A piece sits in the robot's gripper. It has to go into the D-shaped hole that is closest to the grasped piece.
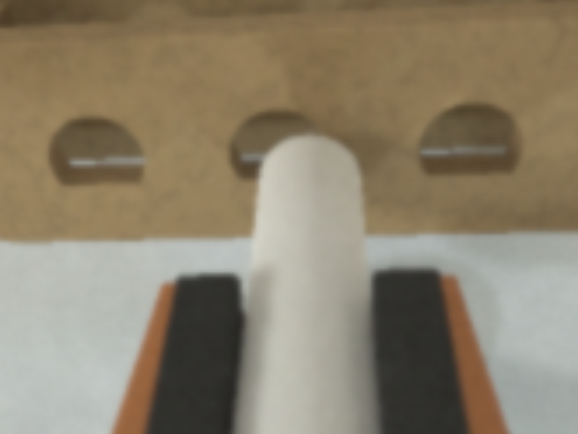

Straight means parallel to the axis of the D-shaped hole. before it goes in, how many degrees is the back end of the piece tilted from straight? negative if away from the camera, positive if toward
+2°

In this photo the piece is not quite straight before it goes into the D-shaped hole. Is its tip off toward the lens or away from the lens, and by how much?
Away from the lens, 2°

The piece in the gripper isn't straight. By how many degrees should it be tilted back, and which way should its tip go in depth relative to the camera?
2°, tip toward the camera

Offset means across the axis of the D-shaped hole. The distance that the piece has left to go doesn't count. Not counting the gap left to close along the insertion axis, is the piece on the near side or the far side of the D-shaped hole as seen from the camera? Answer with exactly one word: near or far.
far

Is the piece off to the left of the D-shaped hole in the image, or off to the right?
It's off to the right.

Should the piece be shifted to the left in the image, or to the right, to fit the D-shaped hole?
It should be shifted to the left.
